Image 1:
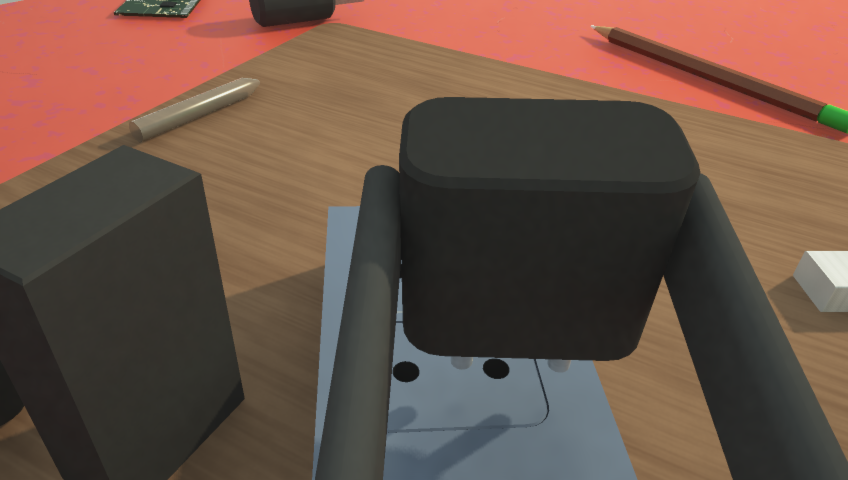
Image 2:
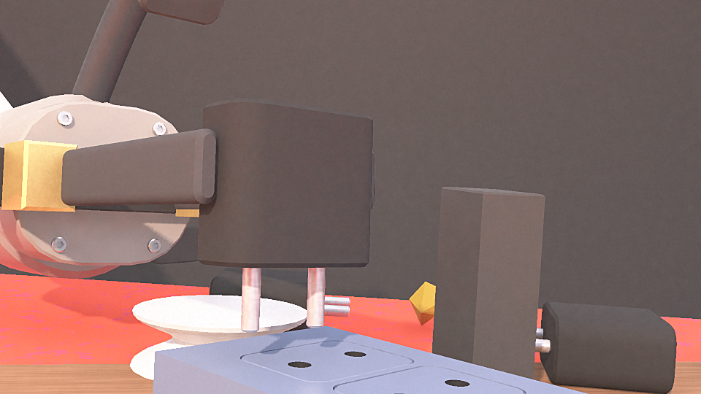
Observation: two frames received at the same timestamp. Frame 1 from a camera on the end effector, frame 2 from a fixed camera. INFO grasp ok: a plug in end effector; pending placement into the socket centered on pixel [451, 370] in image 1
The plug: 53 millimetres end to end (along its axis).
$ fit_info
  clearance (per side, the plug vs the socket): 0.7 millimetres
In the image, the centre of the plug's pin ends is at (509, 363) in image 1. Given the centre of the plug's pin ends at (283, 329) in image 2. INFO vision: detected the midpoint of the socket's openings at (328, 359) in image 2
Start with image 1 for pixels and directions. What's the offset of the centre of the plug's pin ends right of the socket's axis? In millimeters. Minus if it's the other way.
+11.5
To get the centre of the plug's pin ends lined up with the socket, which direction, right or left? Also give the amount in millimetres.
11.5 mm left
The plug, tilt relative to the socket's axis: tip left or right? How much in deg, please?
1.3° right
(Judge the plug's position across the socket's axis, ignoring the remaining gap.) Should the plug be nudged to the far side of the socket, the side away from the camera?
Yes
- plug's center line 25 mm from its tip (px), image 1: (523, 274)
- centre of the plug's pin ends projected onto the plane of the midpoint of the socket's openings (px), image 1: (505, 388)
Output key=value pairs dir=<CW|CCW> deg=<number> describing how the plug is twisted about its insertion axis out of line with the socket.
dir=CW deg=6.4
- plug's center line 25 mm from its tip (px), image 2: (287, 225)
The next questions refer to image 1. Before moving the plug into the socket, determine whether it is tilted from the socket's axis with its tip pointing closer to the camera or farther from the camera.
farther
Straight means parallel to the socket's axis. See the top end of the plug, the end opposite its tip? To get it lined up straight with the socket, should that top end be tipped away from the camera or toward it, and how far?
Away from the camera, 4.9 degrees.
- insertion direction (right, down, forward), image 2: [-0.05, 1.00, 0.04]
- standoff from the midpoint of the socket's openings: 7.6 mm
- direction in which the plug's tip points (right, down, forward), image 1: [-0.01, 0.74, 0.67]
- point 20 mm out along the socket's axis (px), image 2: (332, 278)
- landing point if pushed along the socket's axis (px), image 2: (281, 360)
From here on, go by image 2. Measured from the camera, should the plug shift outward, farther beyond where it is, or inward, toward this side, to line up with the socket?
Outward
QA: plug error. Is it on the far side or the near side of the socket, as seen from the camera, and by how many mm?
Near side, 3.2 mm
